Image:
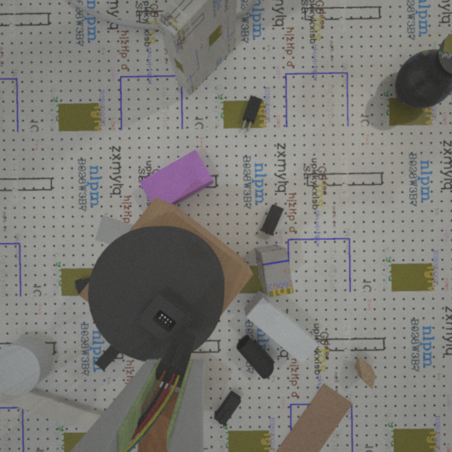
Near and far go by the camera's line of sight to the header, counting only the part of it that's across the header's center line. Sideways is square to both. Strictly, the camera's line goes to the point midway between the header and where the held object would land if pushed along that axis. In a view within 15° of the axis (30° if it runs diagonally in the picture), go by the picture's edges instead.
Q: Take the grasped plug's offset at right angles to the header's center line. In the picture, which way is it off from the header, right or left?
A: right

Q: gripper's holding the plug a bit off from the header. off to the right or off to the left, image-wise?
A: to the right

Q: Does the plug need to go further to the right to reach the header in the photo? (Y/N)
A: N

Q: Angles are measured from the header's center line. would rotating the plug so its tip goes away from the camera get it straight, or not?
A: yes

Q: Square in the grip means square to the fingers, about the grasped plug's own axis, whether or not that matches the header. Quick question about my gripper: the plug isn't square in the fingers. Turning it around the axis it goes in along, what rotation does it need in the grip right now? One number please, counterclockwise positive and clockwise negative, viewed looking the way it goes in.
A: 20°

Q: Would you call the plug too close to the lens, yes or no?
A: No

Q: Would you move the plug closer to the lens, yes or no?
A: Yes

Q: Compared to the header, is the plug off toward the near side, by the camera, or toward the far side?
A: Toward the far side, 2 mm.

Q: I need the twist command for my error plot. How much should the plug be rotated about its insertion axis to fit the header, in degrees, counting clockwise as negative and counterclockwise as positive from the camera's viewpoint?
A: -19°
